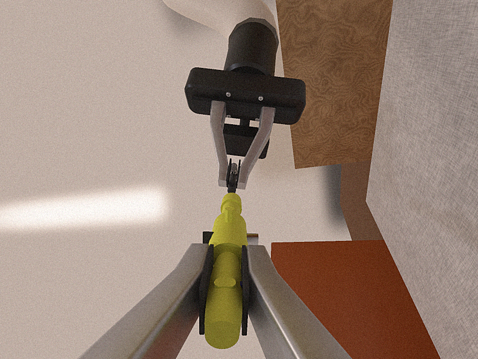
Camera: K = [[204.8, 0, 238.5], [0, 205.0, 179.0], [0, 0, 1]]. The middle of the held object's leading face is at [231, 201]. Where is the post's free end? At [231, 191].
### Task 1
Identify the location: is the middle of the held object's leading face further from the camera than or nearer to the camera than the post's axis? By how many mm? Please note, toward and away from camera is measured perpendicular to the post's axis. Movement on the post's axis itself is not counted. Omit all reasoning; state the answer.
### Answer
further, 3.0 mm
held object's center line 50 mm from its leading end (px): [229, 232]
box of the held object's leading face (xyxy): [222, 192, 241, 210]
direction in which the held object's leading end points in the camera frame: [-0.01, -0.21, 0.98]
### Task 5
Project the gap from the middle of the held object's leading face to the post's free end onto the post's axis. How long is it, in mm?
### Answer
Can't tell exactly from this far: probably 13 to 31 mm. A closer look would settle it.
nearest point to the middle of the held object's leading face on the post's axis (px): [231, 197]
